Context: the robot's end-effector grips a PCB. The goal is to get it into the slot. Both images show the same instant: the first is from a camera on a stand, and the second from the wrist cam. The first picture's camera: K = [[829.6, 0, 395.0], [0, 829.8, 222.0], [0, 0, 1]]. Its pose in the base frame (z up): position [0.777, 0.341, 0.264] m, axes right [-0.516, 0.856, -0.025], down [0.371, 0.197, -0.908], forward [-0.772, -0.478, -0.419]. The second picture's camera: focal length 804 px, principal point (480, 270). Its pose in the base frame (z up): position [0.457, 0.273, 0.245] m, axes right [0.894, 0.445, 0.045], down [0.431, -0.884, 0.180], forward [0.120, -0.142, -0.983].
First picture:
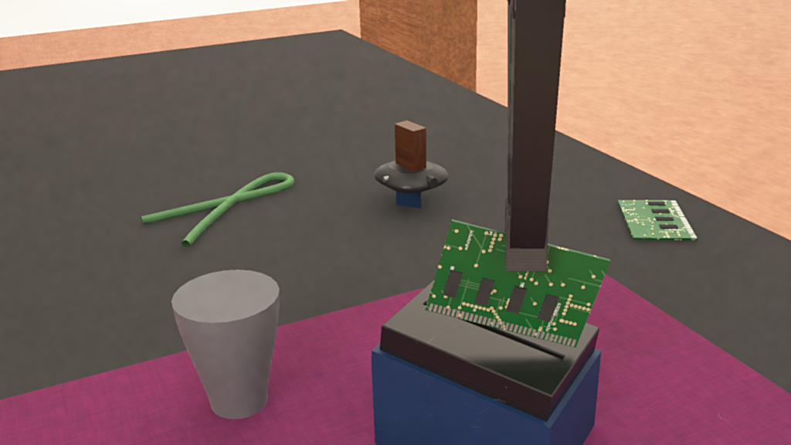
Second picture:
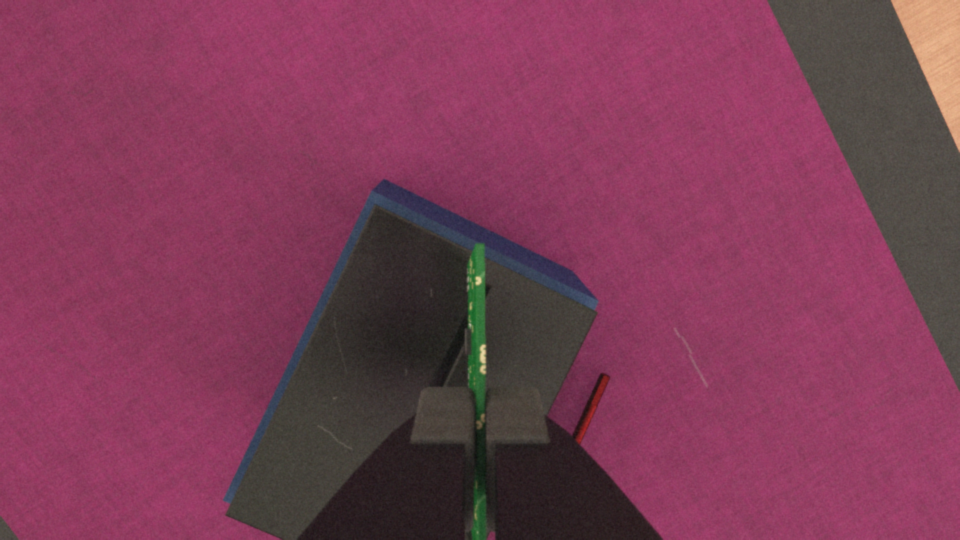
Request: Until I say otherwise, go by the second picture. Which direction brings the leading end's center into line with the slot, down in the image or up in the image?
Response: Down
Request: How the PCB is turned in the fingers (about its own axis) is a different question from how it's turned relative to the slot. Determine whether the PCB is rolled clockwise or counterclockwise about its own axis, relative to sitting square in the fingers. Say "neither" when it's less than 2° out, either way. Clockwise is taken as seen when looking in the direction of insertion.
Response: neither
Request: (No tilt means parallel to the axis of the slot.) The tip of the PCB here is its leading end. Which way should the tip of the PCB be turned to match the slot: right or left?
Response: Left
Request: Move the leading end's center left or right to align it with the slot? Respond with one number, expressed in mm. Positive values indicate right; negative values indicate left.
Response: -11
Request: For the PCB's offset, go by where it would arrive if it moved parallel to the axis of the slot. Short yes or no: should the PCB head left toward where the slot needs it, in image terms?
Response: Yes
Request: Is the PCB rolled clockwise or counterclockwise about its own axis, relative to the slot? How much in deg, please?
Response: 26° counterclockwise
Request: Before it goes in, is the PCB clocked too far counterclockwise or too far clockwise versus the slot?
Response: counterclockwise
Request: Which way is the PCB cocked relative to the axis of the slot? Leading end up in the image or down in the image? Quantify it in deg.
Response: 9° down
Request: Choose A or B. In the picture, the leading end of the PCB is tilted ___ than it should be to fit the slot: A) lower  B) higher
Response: A
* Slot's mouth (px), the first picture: (491, 328)
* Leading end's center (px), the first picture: (500, 328)
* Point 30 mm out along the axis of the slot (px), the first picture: (500, 272)
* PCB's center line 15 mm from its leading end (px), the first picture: (510, 299)
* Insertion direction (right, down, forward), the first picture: [-0.07, 0.88, 0.47]
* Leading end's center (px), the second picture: (471, 411)
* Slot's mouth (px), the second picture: (423, 415)
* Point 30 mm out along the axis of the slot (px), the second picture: (426, 453)
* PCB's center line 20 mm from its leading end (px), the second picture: (475, 420)
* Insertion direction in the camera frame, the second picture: [-0.10, -0.08, 0.99]
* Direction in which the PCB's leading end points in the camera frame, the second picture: [-0.05, 0.08, 1.00]
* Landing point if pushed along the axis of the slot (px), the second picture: (468, 402)
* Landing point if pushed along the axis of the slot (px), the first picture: (498, 344)
